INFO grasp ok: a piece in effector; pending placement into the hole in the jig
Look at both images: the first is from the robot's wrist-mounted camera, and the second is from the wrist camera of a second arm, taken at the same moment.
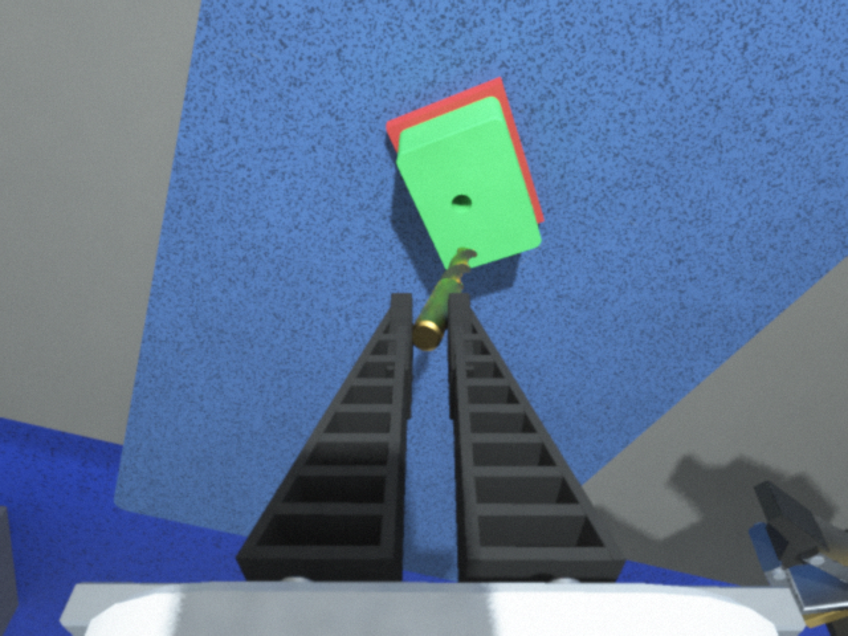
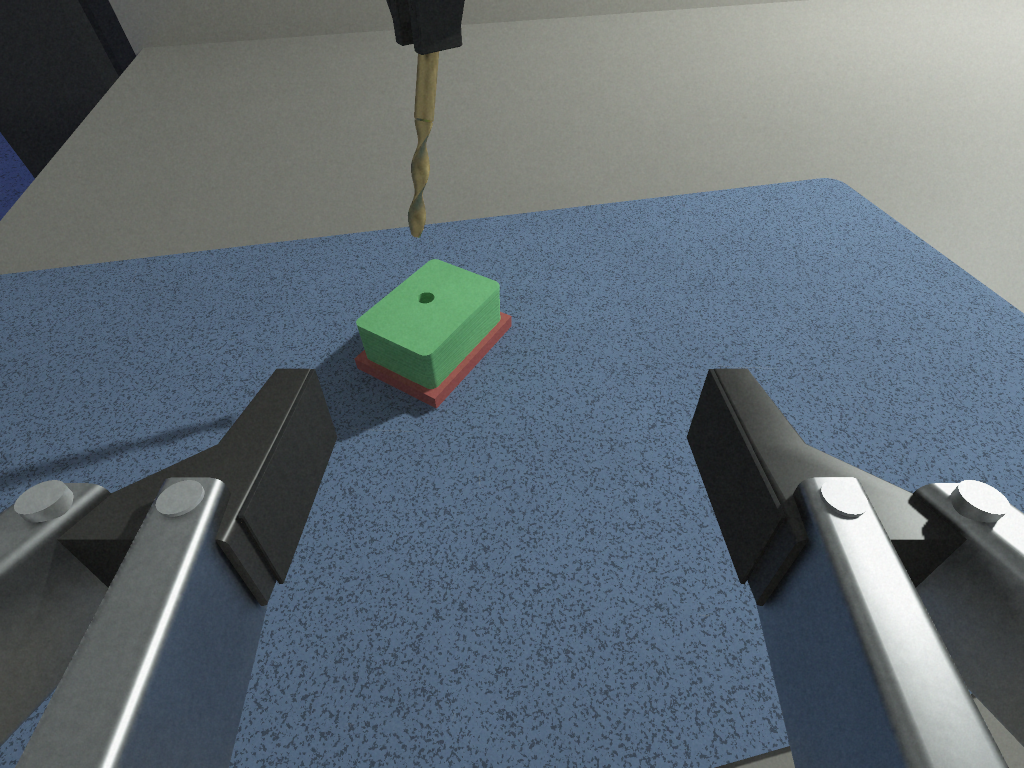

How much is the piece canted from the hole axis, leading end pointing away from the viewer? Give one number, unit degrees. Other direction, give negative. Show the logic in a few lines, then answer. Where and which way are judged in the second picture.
If it were straight, the piece would be seen about 59° from end-on
It's seen about 78° from end-on
Its back end leans 78 - 59 = 19° away from the viewer, so its leading end points toward the viewer
Answer: -19
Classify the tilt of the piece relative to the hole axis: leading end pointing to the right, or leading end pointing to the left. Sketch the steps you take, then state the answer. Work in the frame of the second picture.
Leading end at (415, 235)
50 mm back along its center line: (425, 99)
If it were straight, that would be at (393, 106)
The difference has a component of 33.7 px to the right
At about 2.82 px/mm, that's 33.7 / 2.82 = 12.0 mm
Its back end leans asin(12.0 / 50) = 14° that way, so its leading end points to the left
Answer: Left
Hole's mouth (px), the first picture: (461, 203)
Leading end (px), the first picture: (467, 252)
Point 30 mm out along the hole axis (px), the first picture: (465, 246)
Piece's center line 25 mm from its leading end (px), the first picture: (457, 272)
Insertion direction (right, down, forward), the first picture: [0.01, -0.66, 0.75]
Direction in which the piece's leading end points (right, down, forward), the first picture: [0.19, -0.35, 0.92]
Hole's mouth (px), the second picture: (425, 297)
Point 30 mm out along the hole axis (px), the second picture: (416, 241)
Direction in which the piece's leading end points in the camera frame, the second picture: [-0.16, 0.87, 0.46]
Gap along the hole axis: 33.4 mm
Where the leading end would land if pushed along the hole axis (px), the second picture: (426, 298)
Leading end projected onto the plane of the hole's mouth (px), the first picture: (463, 203)
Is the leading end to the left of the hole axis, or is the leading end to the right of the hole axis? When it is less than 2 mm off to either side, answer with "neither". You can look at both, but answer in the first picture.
neither
